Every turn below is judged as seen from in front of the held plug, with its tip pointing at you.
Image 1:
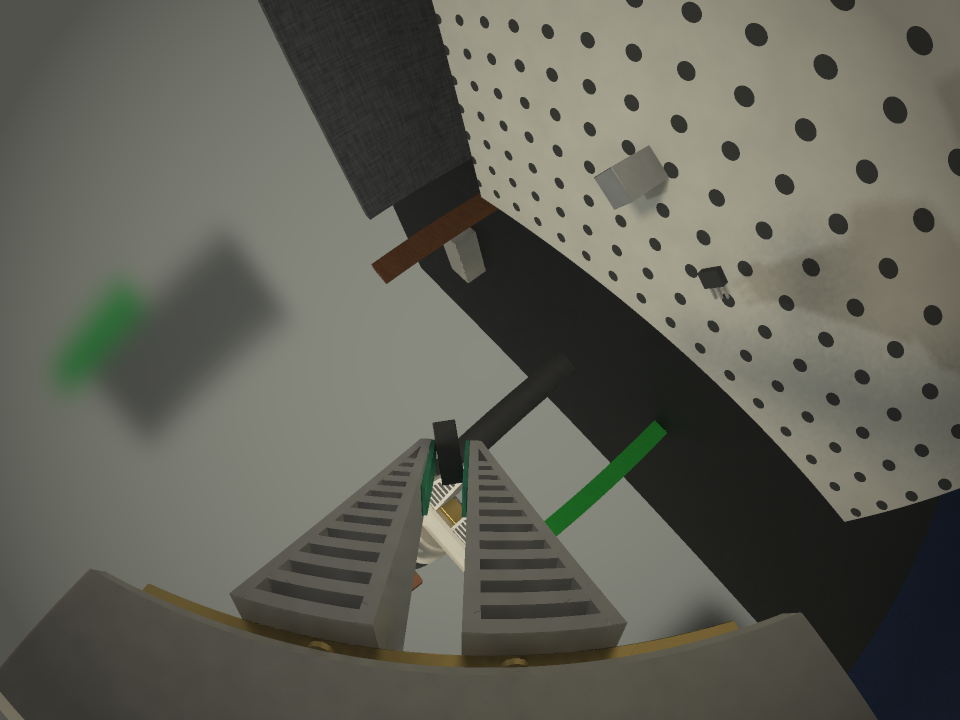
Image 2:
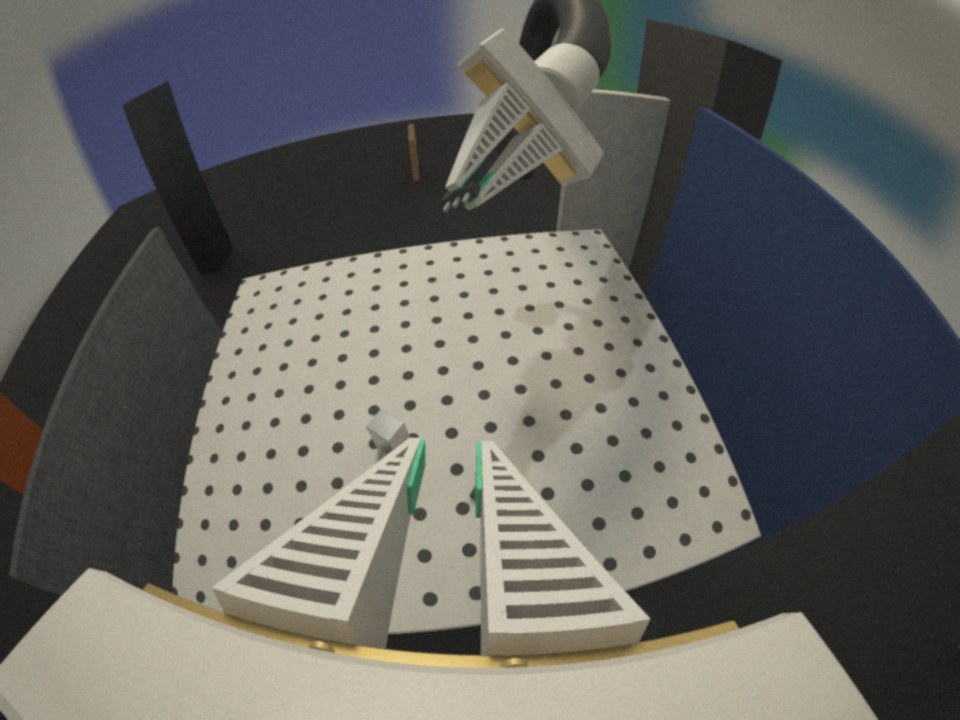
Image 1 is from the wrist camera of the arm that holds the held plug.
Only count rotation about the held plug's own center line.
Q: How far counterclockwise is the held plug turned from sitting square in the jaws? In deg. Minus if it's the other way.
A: -11
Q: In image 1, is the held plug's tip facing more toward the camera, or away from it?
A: away
